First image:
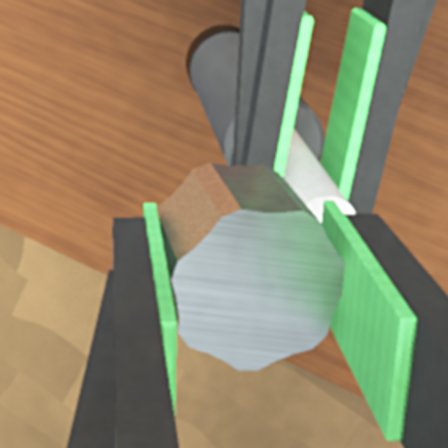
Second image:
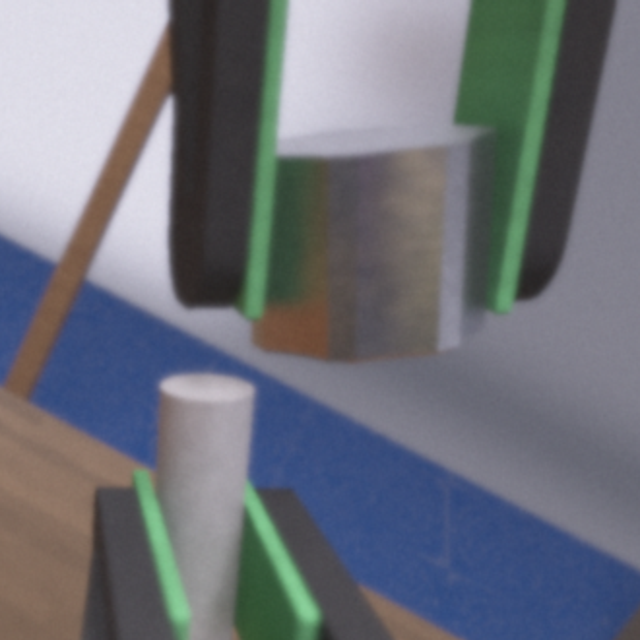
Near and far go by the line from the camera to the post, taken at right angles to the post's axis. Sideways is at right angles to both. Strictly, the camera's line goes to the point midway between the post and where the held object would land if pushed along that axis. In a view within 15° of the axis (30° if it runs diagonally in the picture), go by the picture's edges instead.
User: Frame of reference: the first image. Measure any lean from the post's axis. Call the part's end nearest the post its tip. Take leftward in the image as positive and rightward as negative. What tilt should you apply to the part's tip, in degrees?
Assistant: -4°
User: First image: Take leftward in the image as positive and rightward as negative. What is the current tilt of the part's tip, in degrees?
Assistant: 4°
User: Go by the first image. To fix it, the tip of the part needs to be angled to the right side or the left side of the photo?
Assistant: It needs to be angled to the right side.
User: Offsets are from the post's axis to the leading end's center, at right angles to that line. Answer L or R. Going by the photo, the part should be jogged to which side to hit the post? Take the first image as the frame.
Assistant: R
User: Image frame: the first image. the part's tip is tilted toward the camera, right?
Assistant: yes
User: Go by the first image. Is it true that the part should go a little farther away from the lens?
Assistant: Yes
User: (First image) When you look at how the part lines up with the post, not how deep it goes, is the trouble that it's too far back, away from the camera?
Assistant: No
